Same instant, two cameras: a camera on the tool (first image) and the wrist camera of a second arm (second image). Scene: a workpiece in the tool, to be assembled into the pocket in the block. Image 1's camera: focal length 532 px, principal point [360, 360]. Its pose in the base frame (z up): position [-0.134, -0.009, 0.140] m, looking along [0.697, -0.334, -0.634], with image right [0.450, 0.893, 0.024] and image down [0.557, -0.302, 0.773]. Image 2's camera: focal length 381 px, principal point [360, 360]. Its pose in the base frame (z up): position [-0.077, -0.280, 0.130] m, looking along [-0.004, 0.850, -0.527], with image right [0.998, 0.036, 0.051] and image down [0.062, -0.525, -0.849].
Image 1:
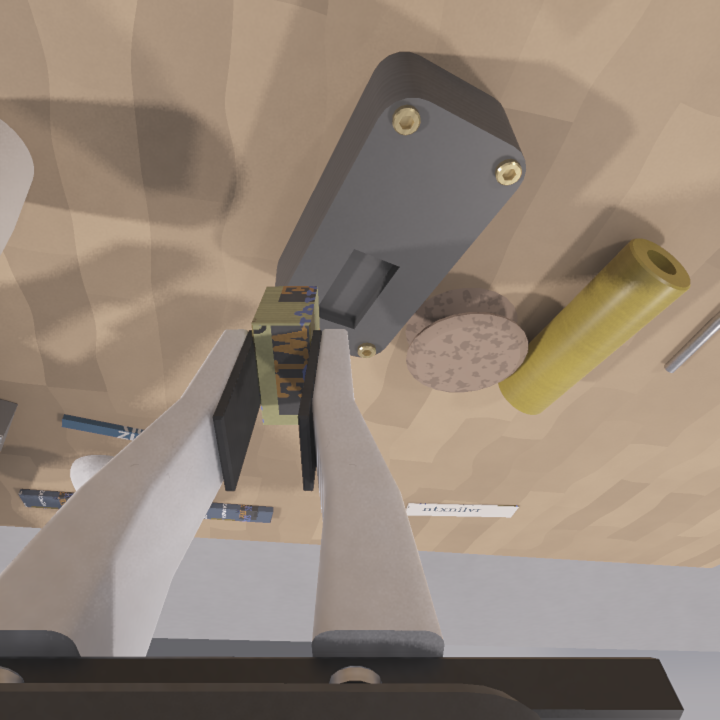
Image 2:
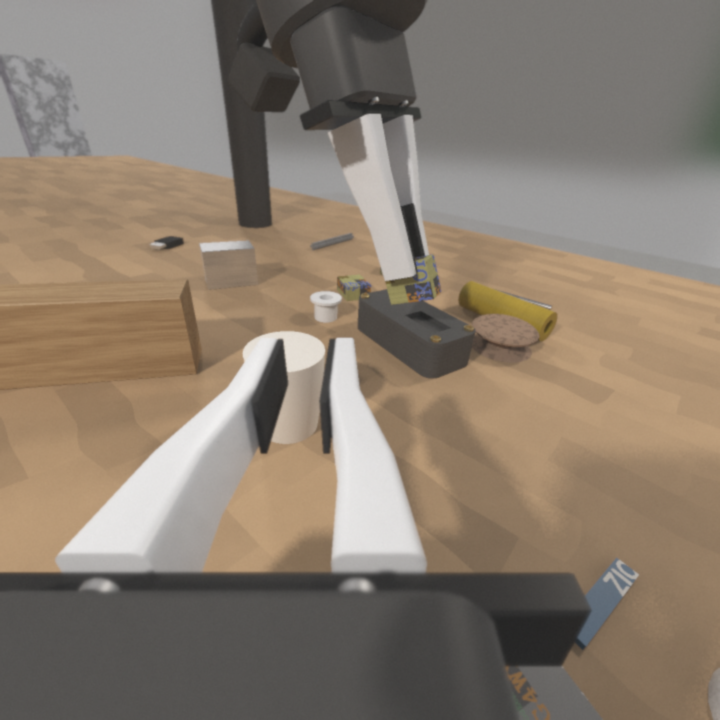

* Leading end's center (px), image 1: [295, 333]
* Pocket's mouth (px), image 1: [354, 292]
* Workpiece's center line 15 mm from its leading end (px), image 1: [289, 361]
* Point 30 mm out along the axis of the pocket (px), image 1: [356, 372]
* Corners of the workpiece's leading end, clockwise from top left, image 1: [267, 285], [317, 285], [322, 377], [276, 377]
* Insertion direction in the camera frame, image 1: [-0.02, -0.77, 0.63]
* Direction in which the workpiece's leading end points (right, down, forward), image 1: [0.00, -0.49, 0.87]
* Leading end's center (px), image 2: [416, 298]
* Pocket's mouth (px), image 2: [427, 321]
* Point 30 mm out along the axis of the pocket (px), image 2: [434, 276]
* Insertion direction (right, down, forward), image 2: [-0.05, 0.85, 0.53]
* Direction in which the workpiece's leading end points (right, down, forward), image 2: [0.28, 0.88, 0.37]
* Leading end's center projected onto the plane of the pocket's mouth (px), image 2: [412, 328]
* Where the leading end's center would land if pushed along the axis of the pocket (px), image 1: [299, 282]
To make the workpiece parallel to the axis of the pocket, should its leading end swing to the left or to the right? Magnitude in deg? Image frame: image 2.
21 degrees left
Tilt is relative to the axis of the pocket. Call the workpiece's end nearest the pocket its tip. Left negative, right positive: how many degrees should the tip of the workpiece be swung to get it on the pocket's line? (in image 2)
-21°
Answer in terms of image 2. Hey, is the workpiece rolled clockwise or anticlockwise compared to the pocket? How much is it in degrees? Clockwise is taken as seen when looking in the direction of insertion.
27 degrees anticlockwise
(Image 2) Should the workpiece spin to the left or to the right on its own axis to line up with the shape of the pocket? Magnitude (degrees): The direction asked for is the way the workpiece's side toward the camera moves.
27 degrees left
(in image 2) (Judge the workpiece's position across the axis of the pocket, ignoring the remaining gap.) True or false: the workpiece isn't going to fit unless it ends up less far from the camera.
False
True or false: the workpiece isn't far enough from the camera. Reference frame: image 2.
True
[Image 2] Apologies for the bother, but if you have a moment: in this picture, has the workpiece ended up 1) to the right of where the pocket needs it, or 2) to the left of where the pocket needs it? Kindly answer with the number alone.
2
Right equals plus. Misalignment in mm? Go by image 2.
-9 mm
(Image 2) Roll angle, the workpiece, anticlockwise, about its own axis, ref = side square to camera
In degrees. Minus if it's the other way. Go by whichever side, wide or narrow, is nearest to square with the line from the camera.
-25
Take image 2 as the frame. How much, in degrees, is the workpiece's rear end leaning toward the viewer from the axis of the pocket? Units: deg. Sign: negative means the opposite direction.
-5
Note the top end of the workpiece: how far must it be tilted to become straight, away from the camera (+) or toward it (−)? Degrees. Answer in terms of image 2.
-5°
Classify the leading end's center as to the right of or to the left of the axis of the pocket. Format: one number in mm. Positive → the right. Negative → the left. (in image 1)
-16
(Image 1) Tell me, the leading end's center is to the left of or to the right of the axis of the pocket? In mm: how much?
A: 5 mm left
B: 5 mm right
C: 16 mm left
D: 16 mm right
C
